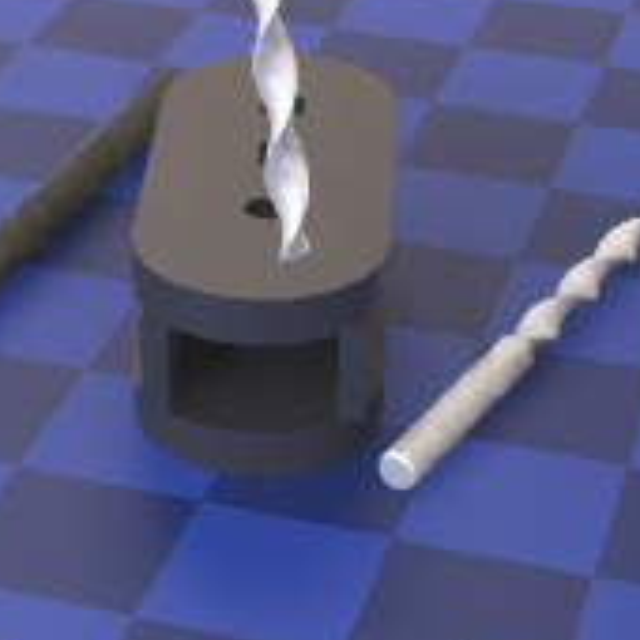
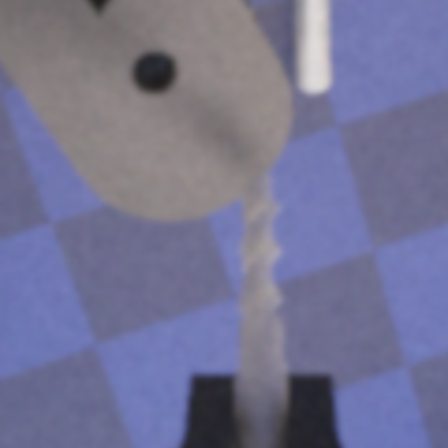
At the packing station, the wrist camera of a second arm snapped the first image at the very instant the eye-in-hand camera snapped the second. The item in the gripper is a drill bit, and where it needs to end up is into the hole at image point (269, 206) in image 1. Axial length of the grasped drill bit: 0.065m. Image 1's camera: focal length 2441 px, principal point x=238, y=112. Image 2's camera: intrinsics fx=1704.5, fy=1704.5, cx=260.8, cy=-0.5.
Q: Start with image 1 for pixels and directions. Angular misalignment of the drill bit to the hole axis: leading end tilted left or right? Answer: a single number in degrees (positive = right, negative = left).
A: +7
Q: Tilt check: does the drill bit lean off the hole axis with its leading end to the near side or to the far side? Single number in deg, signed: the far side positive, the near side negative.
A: -9
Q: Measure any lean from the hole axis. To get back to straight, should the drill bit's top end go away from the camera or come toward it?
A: Toward
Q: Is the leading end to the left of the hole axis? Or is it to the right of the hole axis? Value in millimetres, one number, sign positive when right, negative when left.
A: +2.8
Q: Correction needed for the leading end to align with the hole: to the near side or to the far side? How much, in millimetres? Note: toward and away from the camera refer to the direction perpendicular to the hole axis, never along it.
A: Far side, 18.6 mm
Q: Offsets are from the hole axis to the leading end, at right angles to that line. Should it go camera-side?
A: No.
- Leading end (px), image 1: x=295, y=254
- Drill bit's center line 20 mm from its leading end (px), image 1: x=274, y=68
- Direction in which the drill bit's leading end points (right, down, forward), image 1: [0.11, 0.95, 0.28]
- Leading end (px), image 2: x=261, y=187
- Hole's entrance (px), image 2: x=155, y=73
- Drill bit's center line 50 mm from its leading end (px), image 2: x=261, y=398
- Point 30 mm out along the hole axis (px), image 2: x=192, y=184
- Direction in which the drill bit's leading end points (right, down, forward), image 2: [0.00, -0.29, 0.96]
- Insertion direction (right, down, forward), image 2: [-0.19, -0.35, 0.92]
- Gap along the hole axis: 4.3 mm
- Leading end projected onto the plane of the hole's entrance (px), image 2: x=254, y=171
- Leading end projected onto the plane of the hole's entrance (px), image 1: x=294, y=290
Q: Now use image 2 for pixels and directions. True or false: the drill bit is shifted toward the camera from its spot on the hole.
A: False
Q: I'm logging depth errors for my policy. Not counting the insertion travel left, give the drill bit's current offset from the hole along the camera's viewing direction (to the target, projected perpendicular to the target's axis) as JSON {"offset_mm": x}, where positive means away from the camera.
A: {"offset_mm": 17.4}
